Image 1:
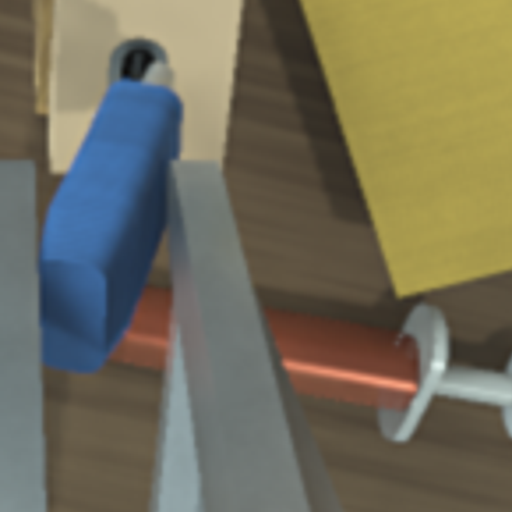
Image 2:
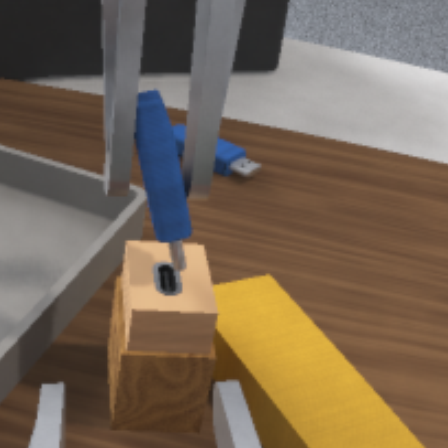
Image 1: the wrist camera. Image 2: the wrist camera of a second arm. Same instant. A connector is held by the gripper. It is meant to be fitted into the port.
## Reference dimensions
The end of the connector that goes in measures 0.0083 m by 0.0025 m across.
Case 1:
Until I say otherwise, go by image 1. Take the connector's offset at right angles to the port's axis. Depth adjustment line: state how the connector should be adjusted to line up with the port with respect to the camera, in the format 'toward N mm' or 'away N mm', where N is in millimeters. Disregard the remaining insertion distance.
away 0.6 mm
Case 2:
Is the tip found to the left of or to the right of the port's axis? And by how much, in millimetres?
right, 1.9 mm
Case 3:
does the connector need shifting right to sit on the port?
no
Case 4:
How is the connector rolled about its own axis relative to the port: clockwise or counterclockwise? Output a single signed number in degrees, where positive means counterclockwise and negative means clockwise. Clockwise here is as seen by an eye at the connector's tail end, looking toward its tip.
2
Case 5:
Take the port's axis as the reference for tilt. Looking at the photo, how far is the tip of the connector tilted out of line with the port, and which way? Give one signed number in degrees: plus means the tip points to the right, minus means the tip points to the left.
15°
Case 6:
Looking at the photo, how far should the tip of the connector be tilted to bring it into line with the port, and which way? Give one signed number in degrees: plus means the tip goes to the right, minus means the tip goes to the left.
-15°
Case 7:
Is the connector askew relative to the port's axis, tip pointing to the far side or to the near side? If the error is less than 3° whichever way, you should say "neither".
far side
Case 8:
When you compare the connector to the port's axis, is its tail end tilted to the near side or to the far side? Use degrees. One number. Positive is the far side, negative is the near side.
-11
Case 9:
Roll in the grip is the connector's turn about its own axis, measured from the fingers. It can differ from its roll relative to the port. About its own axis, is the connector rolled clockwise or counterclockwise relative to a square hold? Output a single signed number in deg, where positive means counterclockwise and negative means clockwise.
-1
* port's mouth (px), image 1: (136, 87)
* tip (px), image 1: (160, 103)
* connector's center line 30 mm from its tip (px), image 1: (78, 295)
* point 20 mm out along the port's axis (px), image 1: (152, 241)
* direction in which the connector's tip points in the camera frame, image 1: [0.29, -0.37, 0.88]
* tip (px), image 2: (178, 261)
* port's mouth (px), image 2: (167, 278)
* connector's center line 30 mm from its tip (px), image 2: (148, 112)
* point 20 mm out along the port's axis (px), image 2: (181, 187)
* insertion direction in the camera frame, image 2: [-0.07, 0.83, 0.55]
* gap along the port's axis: 3.3 mm
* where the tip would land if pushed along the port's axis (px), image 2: (176, 276)
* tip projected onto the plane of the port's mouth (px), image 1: (157, 79)
